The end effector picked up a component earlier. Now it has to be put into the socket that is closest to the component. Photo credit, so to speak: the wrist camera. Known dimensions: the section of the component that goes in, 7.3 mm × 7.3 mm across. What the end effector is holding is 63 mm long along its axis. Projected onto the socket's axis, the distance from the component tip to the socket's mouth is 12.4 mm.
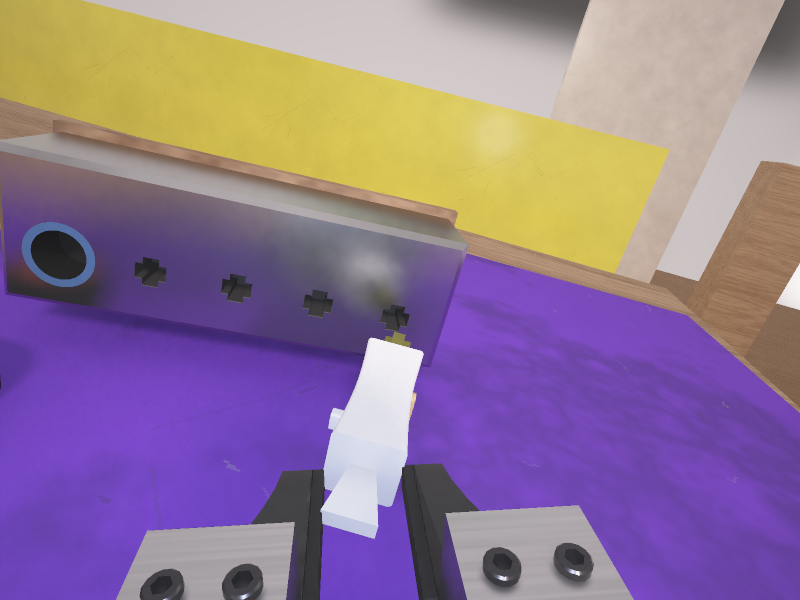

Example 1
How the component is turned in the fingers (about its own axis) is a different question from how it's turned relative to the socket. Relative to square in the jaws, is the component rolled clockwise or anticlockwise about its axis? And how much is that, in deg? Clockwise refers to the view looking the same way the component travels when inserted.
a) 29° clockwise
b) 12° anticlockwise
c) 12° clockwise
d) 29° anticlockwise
c
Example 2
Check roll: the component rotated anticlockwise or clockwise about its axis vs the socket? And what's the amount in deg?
anticlockwise, 1°
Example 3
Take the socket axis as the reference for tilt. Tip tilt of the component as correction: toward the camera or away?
As correction, the tip should be tilted 3° toward the camera.
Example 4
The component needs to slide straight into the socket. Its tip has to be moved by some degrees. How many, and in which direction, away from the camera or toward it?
3 degrees, toward the camera.
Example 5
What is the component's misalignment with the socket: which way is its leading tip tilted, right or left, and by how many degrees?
Right, 13 degrees
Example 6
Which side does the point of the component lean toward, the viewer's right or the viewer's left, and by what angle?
The viewer's right, 13°
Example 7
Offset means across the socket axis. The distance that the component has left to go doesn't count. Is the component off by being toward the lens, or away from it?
Away from the lens, 2 mm.
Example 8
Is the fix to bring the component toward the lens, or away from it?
Toward the lens, 2 mm.
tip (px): [397, 343]
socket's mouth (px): [395, 318]
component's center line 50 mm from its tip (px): [363, 466]
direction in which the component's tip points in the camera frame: [0.15, -0.38, 0.91]
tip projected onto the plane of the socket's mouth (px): [393, 324]
